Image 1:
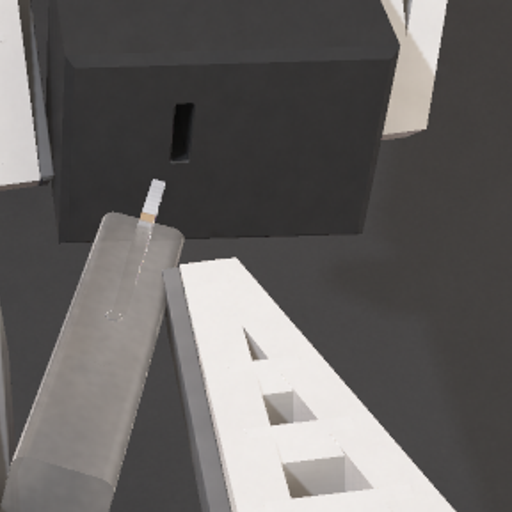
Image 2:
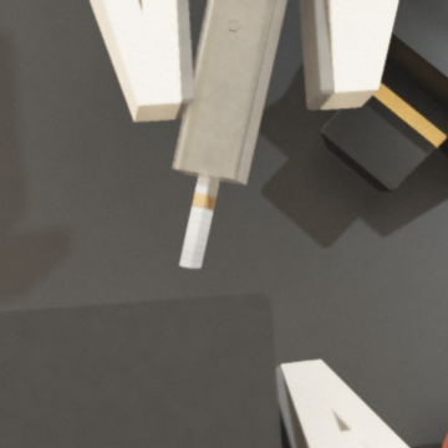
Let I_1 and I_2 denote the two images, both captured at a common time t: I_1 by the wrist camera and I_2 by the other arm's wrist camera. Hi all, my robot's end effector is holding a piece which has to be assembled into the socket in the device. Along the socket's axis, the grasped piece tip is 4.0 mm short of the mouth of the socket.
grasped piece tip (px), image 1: (152, 207)
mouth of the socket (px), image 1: (182, 133)
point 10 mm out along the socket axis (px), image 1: (201, 217)
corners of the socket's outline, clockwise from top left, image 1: (175, 104), (194, 104), (188, 161), (170, 162)
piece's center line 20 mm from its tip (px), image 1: (105, 352)
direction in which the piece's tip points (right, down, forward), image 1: [0.26, -0.51, 0.82]
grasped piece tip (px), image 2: (190, 267)
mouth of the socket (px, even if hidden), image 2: (163, 308)
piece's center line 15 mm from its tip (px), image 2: (226, 102)
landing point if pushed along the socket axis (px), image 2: (193, 310)
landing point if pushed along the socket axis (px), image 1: (145, 174)
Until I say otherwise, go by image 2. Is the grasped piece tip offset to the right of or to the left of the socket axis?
right
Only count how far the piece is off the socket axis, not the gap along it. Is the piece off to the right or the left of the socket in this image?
The right
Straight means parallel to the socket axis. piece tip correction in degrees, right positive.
15.7
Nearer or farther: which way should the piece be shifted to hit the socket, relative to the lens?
Nearer
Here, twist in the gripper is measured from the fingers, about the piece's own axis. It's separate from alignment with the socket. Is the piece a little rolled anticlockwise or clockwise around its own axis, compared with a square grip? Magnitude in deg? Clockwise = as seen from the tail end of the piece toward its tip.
18.6 degrees clockwise
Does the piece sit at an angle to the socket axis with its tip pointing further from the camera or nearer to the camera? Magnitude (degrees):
10.5 degrees further
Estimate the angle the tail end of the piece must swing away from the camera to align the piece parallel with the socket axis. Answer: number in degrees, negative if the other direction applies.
10.5
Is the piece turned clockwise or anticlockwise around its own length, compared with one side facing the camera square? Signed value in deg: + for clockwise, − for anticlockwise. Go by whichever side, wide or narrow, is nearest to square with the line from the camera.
11.3
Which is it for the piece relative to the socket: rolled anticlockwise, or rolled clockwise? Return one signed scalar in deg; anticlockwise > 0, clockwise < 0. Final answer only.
-9.3
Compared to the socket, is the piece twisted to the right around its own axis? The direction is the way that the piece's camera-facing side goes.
no
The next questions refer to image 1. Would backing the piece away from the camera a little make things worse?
Yes
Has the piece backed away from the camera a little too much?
Yes
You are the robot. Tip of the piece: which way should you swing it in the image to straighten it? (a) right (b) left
b
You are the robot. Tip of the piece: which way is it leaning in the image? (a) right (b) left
a
